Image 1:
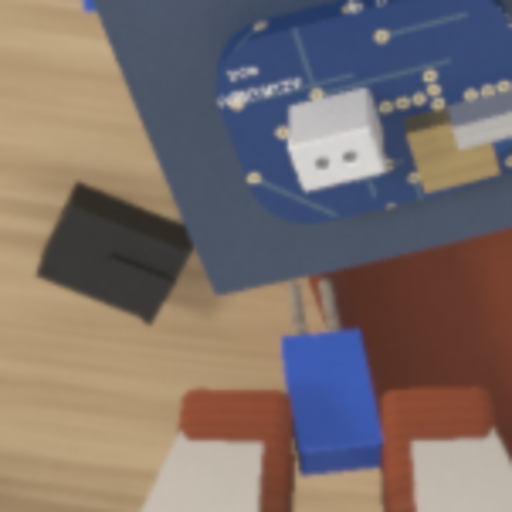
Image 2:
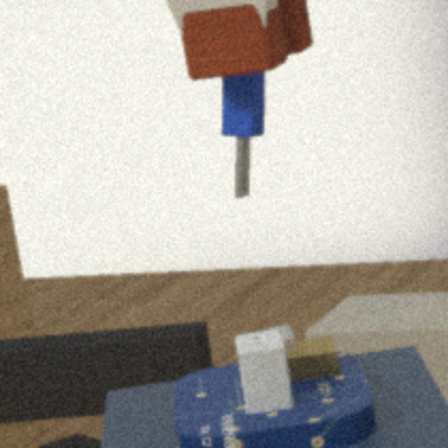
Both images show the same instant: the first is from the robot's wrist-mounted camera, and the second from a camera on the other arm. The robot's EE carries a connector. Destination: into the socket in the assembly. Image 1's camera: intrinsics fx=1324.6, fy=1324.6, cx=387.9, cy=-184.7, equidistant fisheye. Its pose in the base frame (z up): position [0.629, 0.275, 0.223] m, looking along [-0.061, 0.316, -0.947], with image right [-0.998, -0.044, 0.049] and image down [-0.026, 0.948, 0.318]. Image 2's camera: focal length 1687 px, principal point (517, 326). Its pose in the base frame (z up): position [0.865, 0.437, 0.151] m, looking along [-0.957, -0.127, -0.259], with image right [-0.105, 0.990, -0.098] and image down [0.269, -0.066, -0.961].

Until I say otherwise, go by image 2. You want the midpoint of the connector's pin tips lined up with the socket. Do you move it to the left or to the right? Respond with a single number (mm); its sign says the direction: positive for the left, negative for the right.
0

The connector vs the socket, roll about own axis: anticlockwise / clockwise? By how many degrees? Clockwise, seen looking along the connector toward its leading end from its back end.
16° clockwise

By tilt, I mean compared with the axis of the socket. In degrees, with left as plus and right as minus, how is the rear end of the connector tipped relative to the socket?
-9°

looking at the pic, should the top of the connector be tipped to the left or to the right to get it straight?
left

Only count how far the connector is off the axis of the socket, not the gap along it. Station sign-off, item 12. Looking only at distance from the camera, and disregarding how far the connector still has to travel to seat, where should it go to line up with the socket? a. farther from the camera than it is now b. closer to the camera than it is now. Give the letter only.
a

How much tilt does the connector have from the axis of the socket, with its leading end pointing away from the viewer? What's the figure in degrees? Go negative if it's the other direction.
-5

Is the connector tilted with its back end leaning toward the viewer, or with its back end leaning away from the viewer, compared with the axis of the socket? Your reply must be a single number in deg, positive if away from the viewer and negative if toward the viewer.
5

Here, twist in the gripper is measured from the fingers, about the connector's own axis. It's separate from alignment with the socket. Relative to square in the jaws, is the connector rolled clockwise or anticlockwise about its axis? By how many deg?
1° clockwise
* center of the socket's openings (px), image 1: (337, 161)
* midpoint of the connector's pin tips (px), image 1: (309, 285)
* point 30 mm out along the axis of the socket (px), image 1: (342, 318)
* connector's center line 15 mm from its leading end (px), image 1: (328, 389)
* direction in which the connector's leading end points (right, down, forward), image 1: [-0.17, -0.44, 0.88]
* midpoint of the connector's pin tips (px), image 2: (242, 197)
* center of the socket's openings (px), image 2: (259, 339)
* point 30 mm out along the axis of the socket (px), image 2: (231, 144)
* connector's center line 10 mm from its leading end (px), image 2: (243, 128)
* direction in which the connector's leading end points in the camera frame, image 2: [-0.04, 0.99, 0.15]
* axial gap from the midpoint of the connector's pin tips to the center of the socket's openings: 23 mm
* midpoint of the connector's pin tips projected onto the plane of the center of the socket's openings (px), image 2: (263, 345)
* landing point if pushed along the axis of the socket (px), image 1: (309, 170)

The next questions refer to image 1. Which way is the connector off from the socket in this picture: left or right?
left

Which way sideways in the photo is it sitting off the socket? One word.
left
